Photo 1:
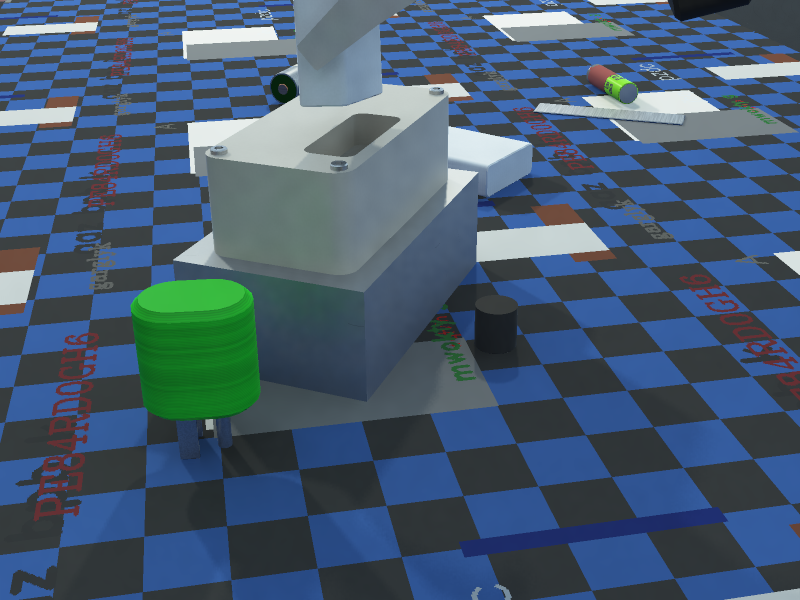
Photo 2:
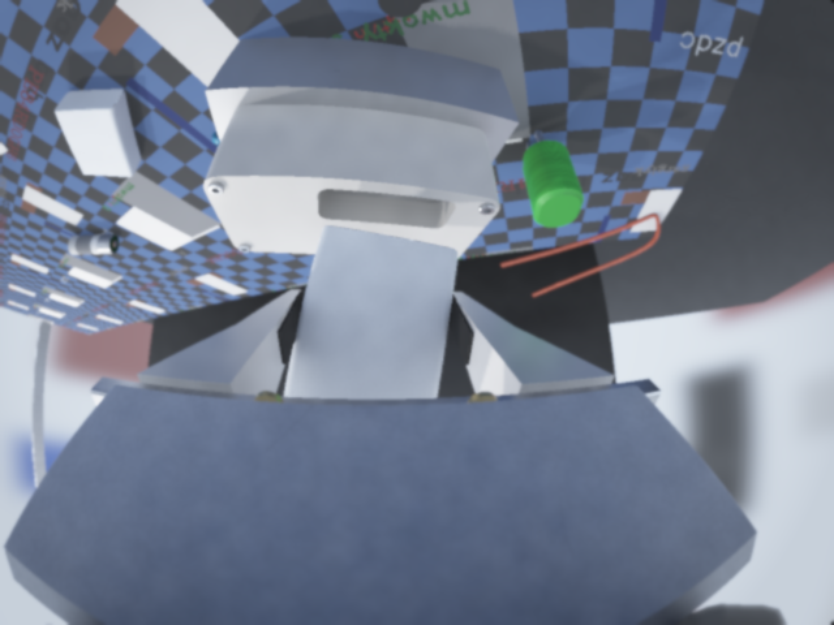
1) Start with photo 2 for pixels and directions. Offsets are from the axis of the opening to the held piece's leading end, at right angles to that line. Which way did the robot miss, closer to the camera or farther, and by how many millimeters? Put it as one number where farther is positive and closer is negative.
+3.3 mm
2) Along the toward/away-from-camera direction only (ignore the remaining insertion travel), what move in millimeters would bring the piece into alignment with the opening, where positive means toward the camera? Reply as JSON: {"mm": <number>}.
{"mm": 3.3}
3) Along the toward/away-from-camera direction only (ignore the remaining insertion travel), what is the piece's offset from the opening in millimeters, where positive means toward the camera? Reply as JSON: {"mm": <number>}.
{"mm": -3.3}
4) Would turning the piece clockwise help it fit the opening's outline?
Yes.
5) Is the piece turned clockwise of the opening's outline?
No.
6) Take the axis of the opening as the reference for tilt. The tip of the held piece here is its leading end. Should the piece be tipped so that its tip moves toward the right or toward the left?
Its tip should move toward the left.
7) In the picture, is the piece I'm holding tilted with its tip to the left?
No
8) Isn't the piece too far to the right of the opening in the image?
Yes
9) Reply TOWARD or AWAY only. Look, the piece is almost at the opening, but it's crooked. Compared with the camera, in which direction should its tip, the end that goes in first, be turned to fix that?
AWAY
